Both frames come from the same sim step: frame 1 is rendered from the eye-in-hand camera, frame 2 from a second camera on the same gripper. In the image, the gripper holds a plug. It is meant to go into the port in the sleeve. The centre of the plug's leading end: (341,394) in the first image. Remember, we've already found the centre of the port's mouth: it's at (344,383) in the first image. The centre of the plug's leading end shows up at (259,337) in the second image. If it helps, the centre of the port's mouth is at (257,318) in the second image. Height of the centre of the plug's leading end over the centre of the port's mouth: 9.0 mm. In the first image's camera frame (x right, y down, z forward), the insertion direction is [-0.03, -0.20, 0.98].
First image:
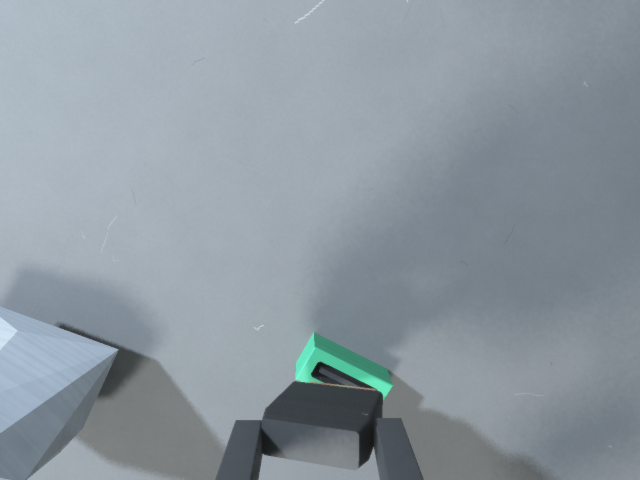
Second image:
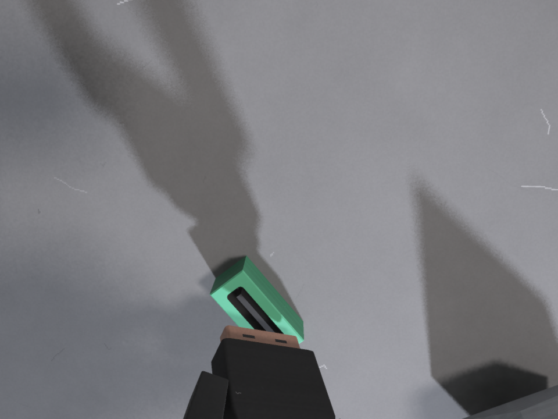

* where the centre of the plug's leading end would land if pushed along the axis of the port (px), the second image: (261,322)
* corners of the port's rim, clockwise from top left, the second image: (225,296), (241,285), (288,339), (272,349)
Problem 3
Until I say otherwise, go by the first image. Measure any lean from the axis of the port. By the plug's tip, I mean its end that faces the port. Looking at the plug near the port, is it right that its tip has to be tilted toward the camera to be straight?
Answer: Yes
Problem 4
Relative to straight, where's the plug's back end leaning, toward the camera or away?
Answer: It's leaning toward the camera.
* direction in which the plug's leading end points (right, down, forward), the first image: [0.29, -0.03, 0.96]
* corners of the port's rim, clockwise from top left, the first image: (318,360), (379,390), (370,405), (309,375)
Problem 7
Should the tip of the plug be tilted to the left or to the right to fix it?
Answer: The tip should be tilted to the left.
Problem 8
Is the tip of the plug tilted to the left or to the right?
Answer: The tip is tilted to the right.
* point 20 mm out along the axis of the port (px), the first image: (350,416)
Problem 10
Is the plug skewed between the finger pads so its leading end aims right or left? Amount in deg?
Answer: right, 17 degrees
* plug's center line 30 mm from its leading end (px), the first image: (315,433)
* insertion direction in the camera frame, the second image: [0.03, -0.27, 0.96]
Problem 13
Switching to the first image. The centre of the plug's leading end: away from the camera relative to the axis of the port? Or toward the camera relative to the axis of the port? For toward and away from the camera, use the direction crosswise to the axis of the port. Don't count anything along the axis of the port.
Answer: toward
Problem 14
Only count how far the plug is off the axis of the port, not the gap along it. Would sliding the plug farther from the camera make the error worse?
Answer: No
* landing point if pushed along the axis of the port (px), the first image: (339,380)
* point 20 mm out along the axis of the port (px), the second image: (252,352)
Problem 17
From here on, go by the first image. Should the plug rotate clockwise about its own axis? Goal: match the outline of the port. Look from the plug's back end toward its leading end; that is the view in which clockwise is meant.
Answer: yes
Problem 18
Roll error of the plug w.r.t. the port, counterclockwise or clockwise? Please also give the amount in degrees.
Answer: counterclockwise, 29 degrees
